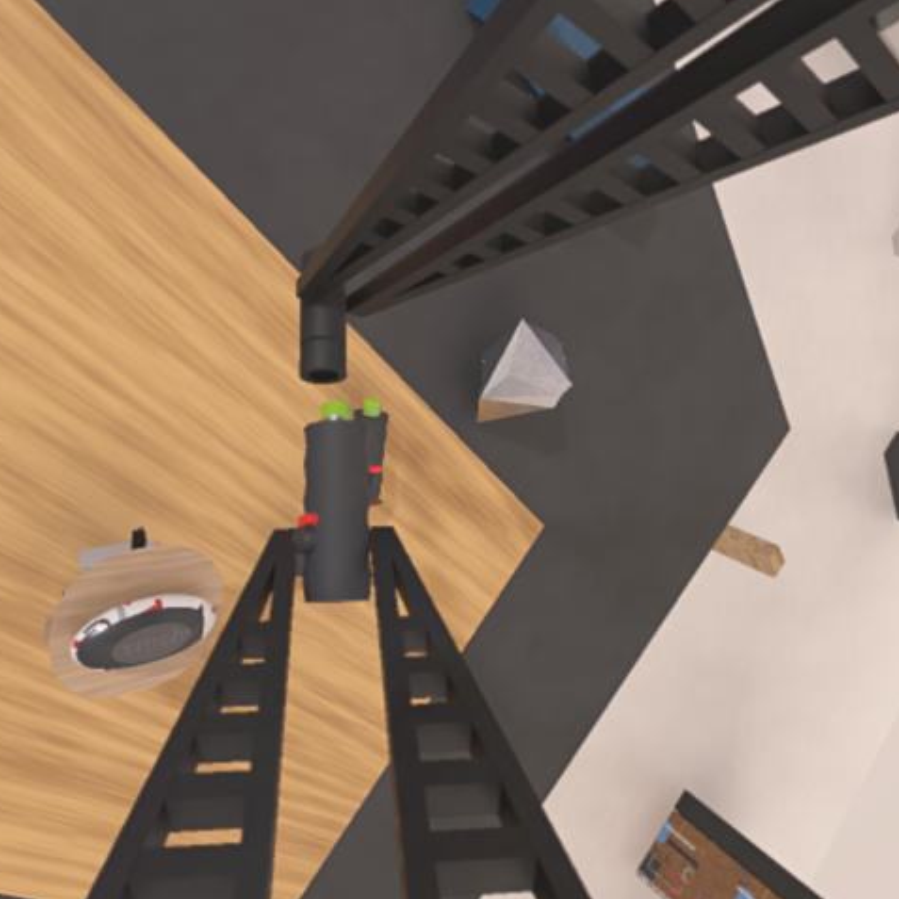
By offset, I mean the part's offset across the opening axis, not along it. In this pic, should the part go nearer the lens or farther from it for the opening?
Nearer
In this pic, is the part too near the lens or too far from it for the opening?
Too far
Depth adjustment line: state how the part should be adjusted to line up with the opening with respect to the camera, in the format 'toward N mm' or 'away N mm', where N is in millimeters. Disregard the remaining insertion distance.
toward 3 mm
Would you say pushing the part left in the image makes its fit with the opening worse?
No
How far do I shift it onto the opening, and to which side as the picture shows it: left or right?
3 mm to the left
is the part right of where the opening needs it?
yes
